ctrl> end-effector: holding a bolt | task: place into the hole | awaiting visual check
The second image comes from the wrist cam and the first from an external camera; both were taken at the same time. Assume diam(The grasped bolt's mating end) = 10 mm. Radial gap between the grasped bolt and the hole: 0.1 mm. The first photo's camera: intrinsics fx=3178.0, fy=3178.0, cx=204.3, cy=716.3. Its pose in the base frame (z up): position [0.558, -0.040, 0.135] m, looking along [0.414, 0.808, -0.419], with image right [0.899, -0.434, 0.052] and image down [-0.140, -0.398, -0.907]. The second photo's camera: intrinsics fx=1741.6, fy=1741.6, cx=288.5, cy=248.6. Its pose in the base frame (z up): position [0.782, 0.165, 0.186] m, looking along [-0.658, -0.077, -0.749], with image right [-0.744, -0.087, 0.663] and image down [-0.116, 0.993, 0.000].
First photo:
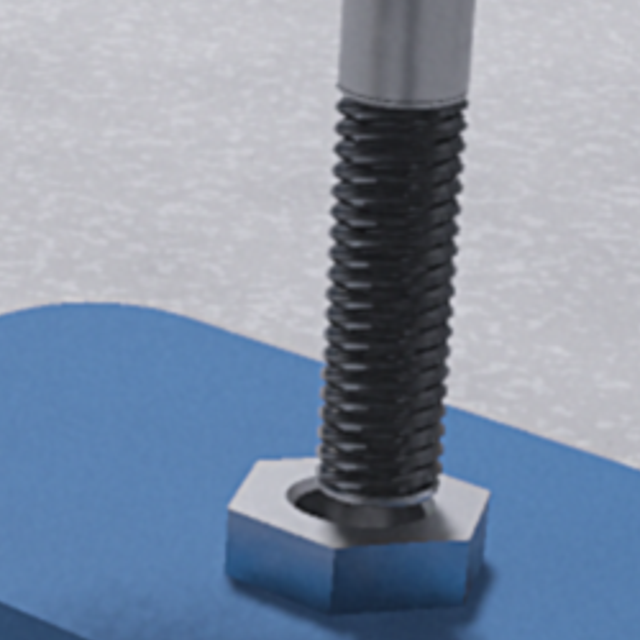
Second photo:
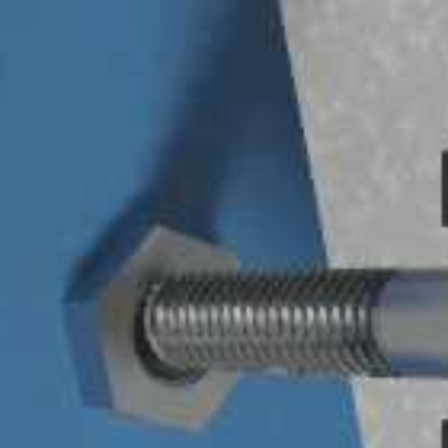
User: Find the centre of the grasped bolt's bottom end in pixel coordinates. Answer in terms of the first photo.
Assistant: (377, 485)

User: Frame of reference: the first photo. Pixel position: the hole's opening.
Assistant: (360, 499)

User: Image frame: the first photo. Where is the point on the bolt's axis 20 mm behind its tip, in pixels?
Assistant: (393, 237)

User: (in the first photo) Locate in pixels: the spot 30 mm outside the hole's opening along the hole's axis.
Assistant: (390, 119)

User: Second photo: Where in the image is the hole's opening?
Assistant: (178, 329)

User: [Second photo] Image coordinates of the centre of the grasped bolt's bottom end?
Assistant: (180, 320)

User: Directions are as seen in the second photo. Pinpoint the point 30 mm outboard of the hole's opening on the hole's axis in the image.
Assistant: (389, 341)

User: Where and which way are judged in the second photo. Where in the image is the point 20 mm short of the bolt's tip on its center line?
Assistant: (322, 321)

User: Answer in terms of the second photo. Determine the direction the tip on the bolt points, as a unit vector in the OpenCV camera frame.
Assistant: [-0.69, 0.02, 0.72]

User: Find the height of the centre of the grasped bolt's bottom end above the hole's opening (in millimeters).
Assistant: 1.4

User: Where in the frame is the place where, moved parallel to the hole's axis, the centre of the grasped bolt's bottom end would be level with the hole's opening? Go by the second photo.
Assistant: (172, 319)

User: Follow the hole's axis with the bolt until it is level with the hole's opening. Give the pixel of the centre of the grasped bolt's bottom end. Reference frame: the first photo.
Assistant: (376, 502)

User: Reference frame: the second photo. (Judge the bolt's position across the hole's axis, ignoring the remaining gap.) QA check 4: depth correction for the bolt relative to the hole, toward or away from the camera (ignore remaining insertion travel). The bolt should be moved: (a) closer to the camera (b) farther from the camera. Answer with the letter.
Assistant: b

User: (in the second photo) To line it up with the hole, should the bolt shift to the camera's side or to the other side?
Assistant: the other side

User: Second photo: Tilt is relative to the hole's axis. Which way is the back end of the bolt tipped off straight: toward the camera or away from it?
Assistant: The back end is tipped away from the camera.

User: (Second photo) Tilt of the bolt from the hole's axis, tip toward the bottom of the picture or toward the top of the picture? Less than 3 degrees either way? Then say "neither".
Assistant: neither

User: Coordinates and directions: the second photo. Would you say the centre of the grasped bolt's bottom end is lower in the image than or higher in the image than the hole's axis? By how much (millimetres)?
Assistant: 1.0 mm higher

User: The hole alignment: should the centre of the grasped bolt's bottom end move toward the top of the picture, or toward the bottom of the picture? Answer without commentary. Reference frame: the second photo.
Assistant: Down

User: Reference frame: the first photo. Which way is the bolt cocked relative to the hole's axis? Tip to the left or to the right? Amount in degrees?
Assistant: 1 degree right

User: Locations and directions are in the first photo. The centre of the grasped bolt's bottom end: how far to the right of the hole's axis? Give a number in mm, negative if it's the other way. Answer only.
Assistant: 1.2
